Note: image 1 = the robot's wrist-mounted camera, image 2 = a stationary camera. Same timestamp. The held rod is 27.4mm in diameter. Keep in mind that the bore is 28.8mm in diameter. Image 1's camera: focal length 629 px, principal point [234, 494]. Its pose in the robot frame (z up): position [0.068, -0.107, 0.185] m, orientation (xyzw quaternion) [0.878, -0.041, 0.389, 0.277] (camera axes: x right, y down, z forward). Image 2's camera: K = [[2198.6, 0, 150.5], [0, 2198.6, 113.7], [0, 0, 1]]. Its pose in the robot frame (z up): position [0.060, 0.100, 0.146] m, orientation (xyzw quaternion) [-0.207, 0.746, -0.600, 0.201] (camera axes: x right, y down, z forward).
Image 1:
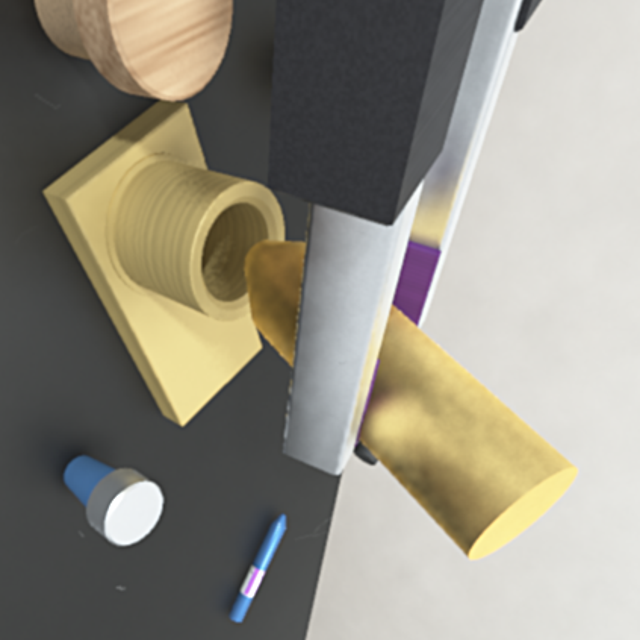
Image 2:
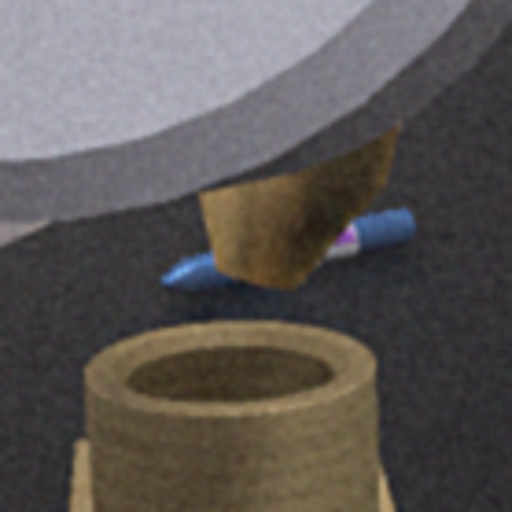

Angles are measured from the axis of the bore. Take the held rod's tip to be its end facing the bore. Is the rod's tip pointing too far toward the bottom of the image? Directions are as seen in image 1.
No

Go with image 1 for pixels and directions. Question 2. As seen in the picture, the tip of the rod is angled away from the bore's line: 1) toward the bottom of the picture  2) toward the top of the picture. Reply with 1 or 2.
2

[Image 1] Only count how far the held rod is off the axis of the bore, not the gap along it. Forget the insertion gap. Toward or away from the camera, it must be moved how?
Away from the camera

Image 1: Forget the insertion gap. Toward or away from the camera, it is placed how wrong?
Too much toward the camera

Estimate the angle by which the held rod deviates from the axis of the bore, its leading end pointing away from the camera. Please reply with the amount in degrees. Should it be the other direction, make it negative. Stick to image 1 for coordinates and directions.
5

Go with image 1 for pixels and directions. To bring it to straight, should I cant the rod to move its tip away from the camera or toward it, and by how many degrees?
Tip toward the camera, 5°

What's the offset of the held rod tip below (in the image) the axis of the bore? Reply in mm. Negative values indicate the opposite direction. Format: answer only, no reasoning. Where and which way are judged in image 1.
-1.0
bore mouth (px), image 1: [240, 255]
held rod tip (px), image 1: [260, 258]
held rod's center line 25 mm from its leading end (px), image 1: [312, 309]
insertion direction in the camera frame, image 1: [-0.71, -0.45, 0.54]
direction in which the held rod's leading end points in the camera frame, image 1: [-0.52, -0.71, 0.47]
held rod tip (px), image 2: [256, 279]
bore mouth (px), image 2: [229, 364]
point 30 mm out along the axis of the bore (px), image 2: [219, 151]
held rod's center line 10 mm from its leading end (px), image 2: [274, 206]
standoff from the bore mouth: 13.6 mm
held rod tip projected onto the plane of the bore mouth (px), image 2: [260, 376]
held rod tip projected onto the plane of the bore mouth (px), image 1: [226, 246]

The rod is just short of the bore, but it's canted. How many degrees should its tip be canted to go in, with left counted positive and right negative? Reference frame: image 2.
-16°

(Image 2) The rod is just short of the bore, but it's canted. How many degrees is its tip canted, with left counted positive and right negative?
+16°
